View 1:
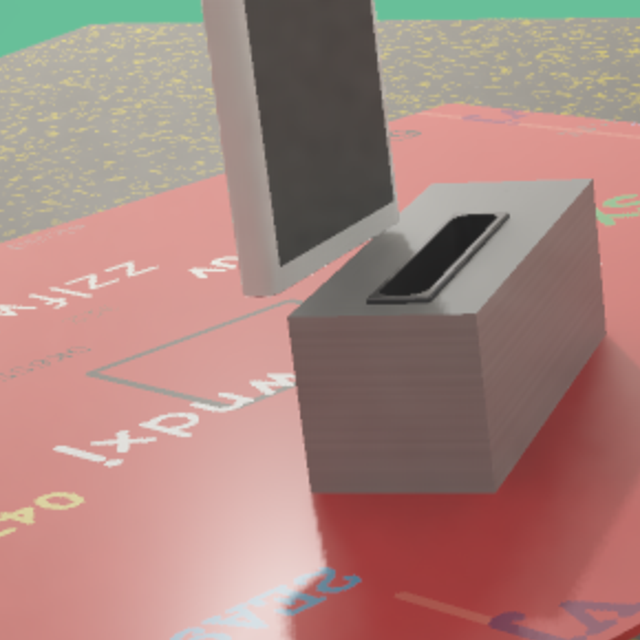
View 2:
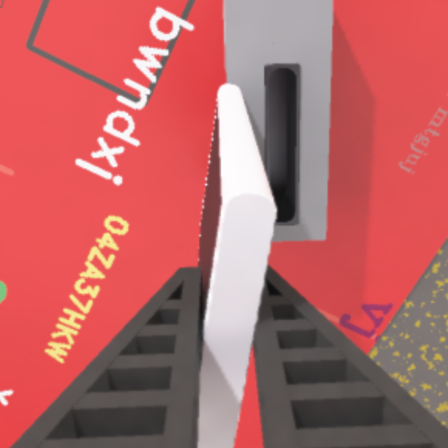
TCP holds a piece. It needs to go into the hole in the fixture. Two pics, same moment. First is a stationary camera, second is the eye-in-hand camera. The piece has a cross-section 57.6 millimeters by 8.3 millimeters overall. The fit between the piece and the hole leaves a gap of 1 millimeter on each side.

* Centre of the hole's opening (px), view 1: (441, 252)
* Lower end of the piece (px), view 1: (324, 256)
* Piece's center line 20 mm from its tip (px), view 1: (312, 160)
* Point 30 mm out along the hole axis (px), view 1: (425, 107)
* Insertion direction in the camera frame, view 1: [0.09, 0.93, 0.37]
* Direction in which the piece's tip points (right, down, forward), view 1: [0.09, 0.93, 0.37]
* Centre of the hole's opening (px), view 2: (282, 148)
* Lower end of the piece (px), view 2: (219, 161)
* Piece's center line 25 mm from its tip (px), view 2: (220, 180)
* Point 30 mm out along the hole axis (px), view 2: (292, 170)
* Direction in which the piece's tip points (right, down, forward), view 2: [-0.03, -0.34, 0.94]
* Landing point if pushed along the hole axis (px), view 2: (219, 160)
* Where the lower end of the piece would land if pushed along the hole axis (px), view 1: (325, 260)

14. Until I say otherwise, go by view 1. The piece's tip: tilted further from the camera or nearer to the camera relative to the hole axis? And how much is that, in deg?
0 deg

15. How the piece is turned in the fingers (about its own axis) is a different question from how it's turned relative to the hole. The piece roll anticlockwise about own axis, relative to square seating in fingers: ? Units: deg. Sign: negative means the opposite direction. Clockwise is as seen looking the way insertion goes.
-10

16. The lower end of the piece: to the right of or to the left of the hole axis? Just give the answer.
Left

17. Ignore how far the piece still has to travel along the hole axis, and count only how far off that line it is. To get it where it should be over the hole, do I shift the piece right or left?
right

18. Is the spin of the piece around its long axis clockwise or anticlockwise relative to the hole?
Clockwise

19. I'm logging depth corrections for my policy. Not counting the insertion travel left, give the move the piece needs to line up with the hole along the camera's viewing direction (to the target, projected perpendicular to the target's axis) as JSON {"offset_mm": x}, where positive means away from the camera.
{"offset_mm": -4.2}

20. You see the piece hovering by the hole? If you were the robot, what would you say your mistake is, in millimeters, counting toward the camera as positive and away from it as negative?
-4.2 mm

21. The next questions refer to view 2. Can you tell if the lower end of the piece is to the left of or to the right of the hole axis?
Left

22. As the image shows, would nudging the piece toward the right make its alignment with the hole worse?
No
